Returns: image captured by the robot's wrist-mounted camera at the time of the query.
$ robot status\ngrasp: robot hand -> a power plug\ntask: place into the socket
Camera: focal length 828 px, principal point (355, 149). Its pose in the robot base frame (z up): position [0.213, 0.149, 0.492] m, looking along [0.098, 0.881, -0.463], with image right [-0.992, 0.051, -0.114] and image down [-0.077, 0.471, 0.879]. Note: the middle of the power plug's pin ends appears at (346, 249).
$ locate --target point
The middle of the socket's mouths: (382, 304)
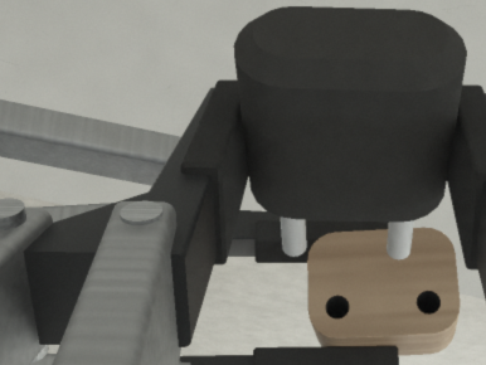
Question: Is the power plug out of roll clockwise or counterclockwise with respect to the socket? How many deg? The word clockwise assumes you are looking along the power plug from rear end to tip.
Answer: 3° clockwise

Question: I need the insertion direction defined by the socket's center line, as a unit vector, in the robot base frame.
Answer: [0.00, 1.00, -0.03]

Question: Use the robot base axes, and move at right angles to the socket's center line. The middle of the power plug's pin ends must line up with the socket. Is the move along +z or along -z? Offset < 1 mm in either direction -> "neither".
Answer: +z

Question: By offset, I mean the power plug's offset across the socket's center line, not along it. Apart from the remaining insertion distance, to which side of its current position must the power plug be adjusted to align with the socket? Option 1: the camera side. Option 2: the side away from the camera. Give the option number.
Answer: 1

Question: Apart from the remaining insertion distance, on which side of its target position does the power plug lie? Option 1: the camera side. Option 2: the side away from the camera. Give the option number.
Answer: 2

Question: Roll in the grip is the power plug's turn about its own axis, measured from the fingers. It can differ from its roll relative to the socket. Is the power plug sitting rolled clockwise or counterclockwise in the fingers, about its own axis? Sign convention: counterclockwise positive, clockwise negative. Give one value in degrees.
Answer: -1

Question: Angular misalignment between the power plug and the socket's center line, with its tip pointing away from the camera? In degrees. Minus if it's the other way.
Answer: -14

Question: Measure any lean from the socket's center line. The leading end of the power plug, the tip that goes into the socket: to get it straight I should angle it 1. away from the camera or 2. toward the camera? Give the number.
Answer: 1

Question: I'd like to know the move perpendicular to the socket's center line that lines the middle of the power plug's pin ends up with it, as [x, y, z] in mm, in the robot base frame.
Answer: [-6.3, 0.1, 2.6]

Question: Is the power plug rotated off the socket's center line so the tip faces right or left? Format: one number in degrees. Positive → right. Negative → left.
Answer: -6

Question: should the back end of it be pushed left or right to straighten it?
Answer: left

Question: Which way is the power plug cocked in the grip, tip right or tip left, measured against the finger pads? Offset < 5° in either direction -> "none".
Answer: none
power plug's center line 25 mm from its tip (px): (348, 161)
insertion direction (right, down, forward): [0.05, 0.44, 0.89]
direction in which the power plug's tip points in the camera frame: [-0.02, 0.66, 0.75]
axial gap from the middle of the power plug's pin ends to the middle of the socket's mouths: 25.3 mm
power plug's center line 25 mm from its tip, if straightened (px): (336, 195)
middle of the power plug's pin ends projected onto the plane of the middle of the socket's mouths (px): (354, 290)
